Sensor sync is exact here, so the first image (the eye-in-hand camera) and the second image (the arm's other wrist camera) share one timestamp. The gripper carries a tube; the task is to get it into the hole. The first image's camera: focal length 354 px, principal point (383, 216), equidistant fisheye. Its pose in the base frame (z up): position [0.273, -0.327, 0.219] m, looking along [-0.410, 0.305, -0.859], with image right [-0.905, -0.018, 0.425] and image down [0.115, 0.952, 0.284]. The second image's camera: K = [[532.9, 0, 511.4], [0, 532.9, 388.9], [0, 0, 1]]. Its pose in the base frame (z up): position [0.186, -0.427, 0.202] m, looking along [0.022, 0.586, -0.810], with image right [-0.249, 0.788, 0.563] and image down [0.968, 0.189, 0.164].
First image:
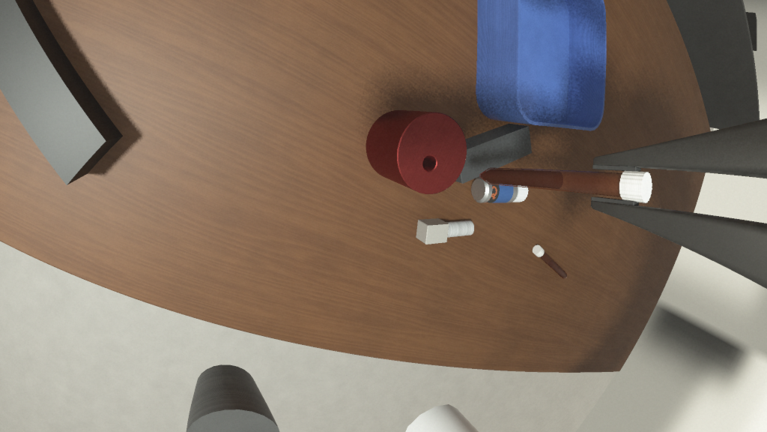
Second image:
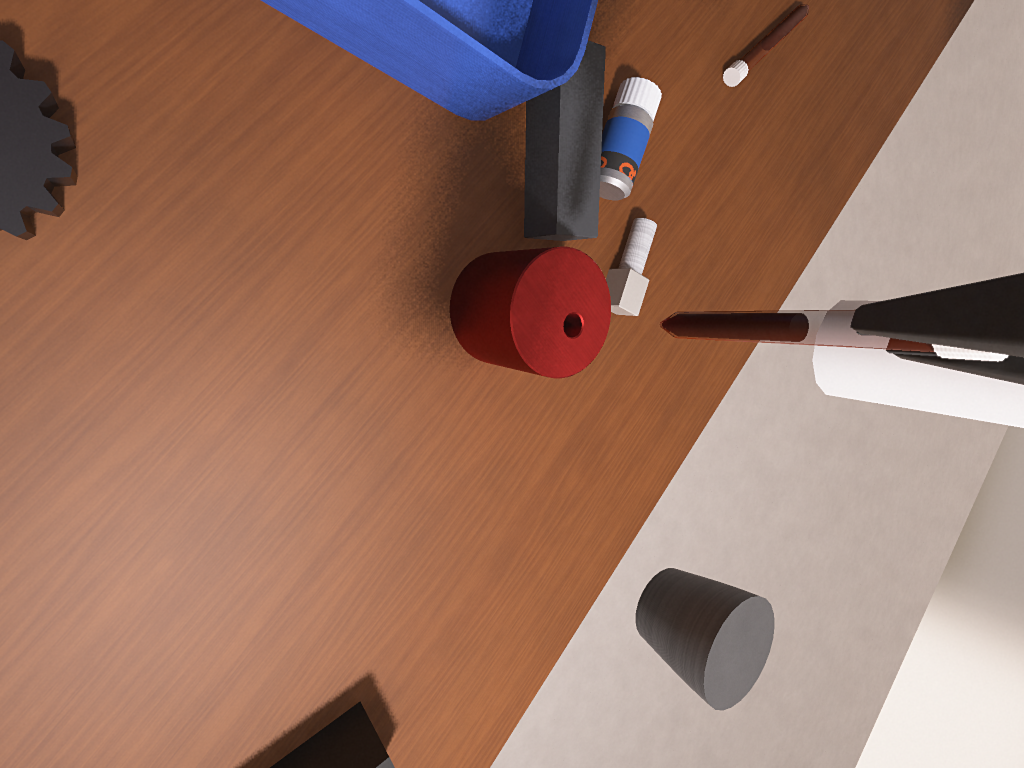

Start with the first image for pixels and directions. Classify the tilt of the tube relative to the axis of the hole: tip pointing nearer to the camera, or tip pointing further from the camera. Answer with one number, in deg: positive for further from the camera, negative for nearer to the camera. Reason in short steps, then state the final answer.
If it were straight, the tube would be seen about 42° from end-on
It's seen about 41° from end-on
Its back end leans 42 - 41 = 1° nearer to the camera, so its tip points further from the camera
Answer: 1
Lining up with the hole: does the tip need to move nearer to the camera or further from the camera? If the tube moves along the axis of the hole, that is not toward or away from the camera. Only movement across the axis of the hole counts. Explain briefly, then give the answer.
The first image: tip at (480, 175), hole at (430, 163)
The second image: tip at (662, 324), hole at (573, 325)
Let g be the gap along the axis, d the offset away from the first image's camera, and s the offset downward in the first image
s ≈ -1.6 mm
In the first image it looks 25.9 mm out along the axis: 0.56 g + 0.83 d + 0.01 s = 25.9
In the second image it looks -3.1 mm across the axis (down is positive): -0.89 d + 0.45 s = -3.1
Solving: g = 42.3 mm, d = 2.7 mm
Answer: nearer
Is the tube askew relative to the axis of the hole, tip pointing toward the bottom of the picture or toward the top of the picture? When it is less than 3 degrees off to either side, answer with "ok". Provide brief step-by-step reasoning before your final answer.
Tip at (480, 175)
50 mm back along its center line: (563, 180)
If it were straight, that would be at (561, 201)
The difference has a component of 20.3 px toward the top of the picture
At about 2.56 px/mm, that's 20.3 / 2.56 = 7.9 mm
Its back end leans asin(7.9 / 50) = 9° that way, so its tip points toward the bottom of the picture
Answer: down
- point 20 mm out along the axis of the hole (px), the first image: (449, 169)
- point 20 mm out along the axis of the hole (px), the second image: (611, 329)
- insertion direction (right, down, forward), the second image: [-0.56, -0.16, 0.81]
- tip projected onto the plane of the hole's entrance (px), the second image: (574, 317)
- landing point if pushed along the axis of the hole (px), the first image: (434, 161)
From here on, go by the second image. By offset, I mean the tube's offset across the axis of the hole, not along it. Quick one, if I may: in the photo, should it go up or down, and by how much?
Down, 3.1 mm
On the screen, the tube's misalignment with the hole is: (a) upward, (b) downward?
(a) upward
